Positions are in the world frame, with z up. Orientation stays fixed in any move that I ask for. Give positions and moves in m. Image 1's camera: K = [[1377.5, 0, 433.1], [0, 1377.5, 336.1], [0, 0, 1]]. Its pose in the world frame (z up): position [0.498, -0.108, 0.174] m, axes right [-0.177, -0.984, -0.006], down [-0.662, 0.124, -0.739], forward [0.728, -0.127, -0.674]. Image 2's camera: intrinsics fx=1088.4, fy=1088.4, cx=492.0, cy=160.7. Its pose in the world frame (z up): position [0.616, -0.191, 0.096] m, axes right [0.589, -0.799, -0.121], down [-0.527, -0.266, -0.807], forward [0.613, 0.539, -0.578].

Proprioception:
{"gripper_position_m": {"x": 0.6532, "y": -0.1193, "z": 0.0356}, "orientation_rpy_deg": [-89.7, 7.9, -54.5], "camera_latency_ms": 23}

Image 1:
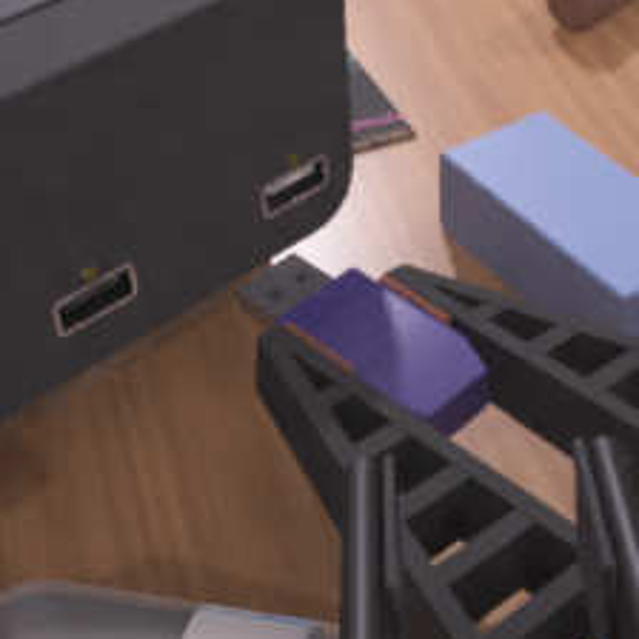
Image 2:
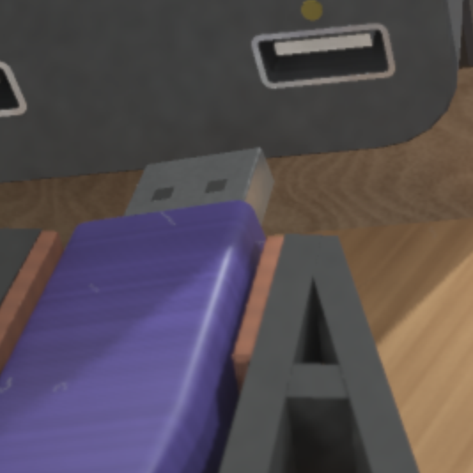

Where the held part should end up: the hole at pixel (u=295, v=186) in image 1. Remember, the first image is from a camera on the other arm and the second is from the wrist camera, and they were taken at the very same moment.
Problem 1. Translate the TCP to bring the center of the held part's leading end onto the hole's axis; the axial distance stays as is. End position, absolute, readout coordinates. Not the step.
{"x": 0.6604, "y": -0.1294, "z": 0.0440}
